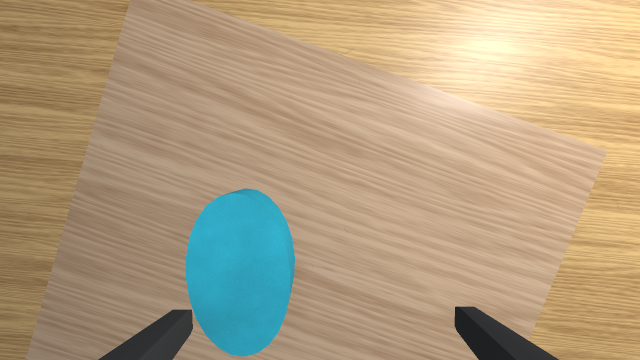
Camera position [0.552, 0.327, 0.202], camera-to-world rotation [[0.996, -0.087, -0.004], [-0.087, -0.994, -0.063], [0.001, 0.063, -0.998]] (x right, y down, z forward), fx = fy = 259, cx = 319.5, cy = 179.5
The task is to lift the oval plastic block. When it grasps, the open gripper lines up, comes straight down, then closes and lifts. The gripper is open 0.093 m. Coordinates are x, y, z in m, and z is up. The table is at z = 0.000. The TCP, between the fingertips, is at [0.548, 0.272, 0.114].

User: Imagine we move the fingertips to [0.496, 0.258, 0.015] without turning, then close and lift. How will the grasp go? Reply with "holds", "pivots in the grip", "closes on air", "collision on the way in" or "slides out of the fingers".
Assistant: holds

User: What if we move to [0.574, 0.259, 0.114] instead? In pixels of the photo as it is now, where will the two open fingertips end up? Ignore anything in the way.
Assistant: [268, 349] and [528, 346]

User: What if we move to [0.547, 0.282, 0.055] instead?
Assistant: [237, 242] and [399, 240]

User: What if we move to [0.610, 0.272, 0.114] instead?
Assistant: [367, 304] and [630, 301]

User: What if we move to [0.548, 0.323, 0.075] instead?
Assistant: [218, 172] and [408, 170]

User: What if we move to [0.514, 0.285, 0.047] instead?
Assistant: [187, 238] and [341, 236]
